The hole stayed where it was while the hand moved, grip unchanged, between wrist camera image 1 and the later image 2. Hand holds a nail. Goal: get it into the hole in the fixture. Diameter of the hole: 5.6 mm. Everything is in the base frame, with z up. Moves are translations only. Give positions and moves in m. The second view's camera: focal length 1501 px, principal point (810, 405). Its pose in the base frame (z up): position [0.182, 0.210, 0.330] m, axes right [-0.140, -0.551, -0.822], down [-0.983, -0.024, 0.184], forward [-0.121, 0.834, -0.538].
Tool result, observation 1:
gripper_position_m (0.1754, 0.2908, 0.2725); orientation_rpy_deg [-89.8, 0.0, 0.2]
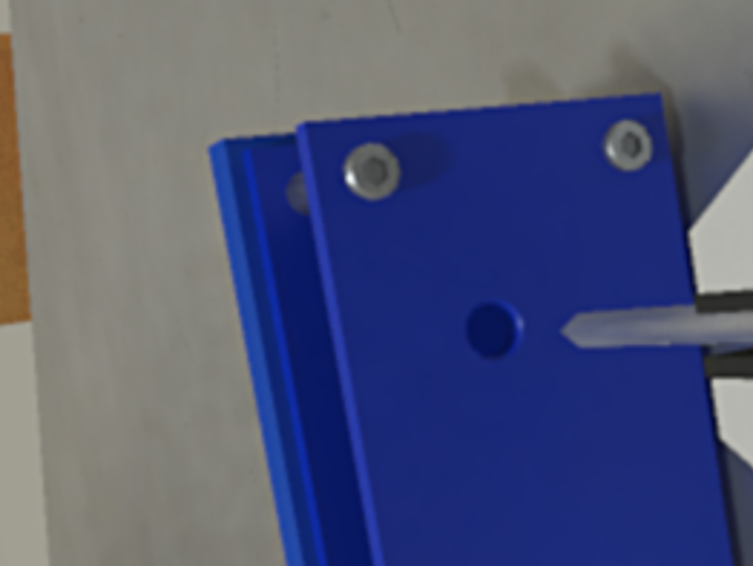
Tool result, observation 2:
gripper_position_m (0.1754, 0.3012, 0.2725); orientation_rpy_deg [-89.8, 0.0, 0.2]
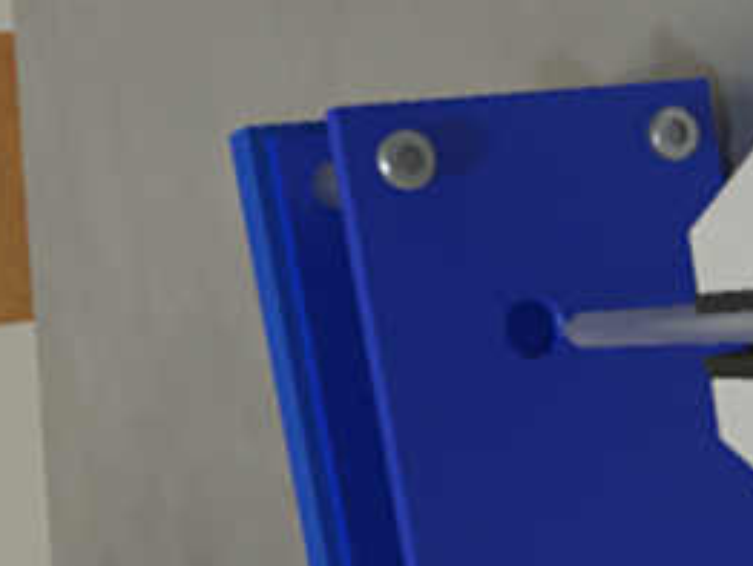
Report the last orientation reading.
[-89.8, 0.0, 0.2]
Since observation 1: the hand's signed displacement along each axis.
(0.0000, 0.0104, 0.0000)
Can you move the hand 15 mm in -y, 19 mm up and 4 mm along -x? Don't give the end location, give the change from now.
(-0.0040, -0.0150, 0.0190)
